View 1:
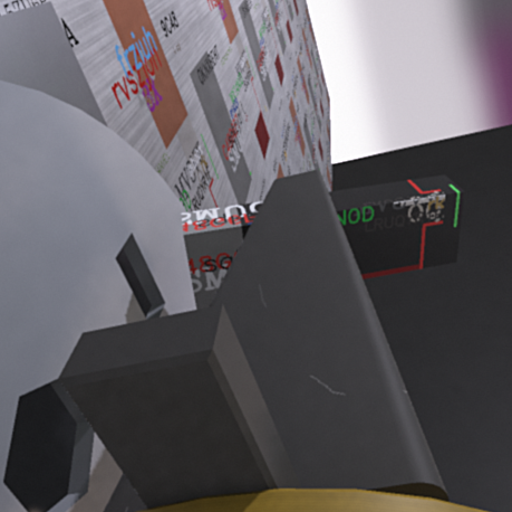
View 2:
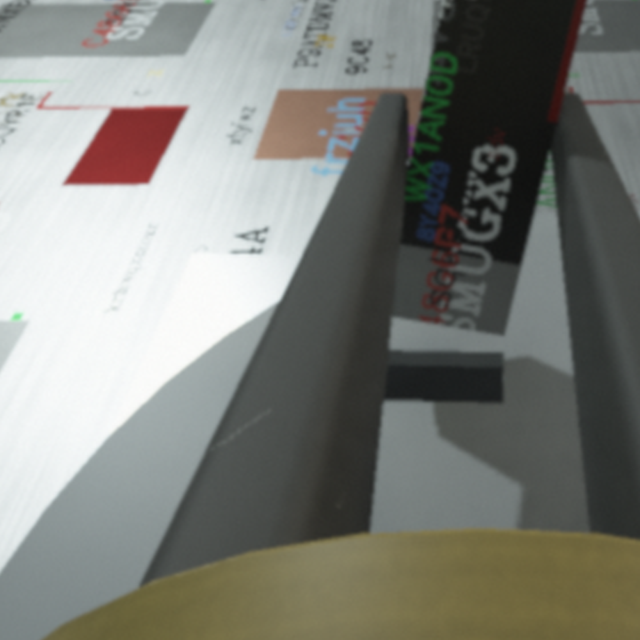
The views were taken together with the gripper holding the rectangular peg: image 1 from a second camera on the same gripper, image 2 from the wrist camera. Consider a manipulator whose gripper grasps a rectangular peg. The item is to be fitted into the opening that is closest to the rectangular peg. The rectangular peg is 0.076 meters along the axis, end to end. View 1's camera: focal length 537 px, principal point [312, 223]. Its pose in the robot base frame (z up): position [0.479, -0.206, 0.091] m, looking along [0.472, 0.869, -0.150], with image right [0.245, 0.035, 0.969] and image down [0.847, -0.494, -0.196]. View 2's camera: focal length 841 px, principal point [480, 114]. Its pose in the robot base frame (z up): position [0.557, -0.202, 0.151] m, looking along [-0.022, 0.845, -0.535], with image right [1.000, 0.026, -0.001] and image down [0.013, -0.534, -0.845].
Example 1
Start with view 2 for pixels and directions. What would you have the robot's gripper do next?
Tilt the rectangular peg's tail end 13.0 degrees left and 15.5 degrees towards the camera, pivoting on its tip. Move the rectangular peg 0.6 mm left and 6.0 mm towards the camera. Then guide it straight in.
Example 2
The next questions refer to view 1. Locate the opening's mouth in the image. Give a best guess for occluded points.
[142, 282]
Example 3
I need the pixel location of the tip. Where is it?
[189, 261]
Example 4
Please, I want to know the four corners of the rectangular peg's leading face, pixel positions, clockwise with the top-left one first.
[181, 213], [194, 284], [196, 309], [183, 234]
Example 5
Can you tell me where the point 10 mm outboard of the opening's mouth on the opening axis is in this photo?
[178, 275]
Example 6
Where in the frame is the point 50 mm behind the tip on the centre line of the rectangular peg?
[367, 232]
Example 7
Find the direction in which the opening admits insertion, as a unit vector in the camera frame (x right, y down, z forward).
[-0.97, 0.20, 0.15]
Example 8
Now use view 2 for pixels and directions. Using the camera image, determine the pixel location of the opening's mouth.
[441, 375]
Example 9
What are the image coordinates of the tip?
[442, 309]
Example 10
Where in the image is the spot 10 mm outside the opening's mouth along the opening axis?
[440, 338]
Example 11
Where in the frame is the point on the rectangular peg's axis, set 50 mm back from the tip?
[499, 54]
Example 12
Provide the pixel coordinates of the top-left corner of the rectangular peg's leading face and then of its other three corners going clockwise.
[384, 283], [500, 304], [504, 336], [379, 314]
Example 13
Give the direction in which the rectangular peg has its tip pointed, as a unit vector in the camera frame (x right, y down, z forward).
[-0.21, 0.94, 0.27]
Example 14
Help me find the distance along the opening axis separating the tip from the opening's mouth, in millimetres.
11.4 mm
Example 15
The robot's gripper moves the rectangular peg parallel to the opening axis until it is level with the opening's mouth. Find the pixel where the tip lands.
[444, 351]
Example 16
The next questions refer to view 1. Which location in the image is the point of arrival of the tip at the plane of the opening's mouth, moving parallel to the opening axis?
[149, 269]
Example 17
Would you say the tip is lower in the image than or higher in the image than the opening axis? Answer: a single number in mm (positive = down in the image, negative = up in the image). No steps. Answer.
-3.0
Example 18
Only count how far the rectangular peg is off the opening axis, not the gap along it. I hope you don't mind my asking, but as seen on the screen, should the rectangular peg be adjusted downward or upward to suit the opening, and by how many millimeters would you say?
Downward, 3.0 mm
